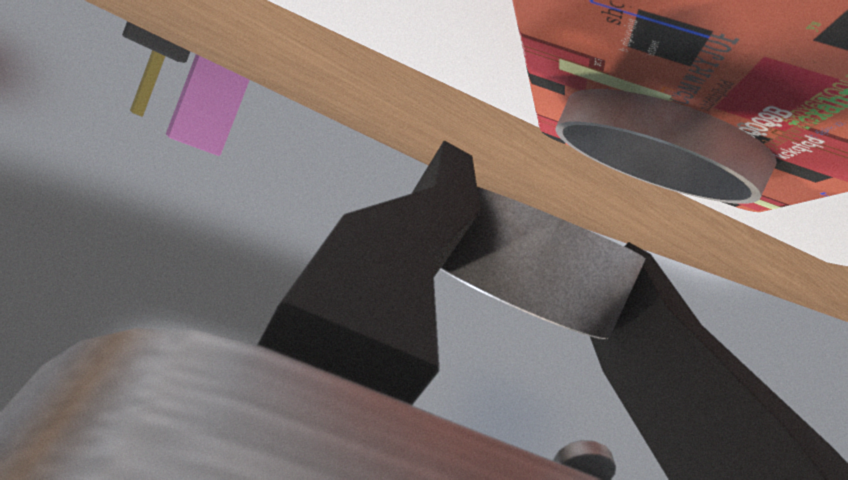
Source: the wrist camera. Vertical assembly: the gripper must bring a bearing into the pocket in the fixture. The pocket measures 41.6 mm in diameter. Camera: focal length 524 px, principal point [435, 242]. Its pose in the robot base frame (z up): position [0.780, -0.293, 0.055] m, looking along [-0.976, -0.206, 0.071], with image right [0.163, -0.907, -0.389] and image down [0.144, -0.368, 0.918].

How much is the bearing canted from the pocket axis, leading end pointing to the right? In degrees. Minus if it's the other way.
0

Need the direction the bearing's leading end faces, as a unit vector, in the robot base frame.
[0.00, 0.00, -1.00]

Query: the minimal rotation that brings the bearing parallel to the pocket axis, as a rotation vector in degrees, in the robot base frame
[0, 0, 0]

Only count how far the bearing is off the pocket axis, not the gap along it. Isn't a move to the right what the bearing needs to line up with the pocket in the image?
Yes

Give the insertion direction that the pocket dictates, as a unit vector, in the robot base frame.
[0.00, 0.00, -1.00]

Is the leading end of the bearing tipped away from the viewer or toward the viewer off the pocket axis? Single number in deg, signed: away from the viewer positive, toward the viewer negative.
0

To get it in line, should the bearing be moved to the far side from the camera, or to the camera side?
To the far side from the camera, 12.8 mm.

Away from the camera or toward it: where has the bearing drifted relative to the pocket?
Toward it

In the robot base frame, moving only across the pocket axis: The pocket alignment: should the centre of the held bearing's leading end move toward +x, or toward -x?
-x

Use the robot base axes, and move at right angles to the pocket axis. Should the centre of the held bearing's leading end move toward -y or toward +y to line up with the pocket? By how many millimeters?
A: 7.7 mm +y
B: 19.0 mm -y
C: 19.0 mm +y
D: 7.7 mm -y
B
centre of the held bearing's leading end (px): [547, 219]
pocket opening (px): [650, 164]
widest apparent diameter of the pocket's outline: 199 px
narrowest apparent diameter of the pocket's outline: 41 px
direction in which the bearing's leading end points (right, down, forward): [0.39, -0.92, -0.07]
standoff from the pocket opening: 20.7 mm
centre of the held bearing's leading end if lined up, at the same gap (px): [612, 249]
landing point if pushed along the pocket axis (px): [588, 127]
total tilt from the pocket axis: 0 deg
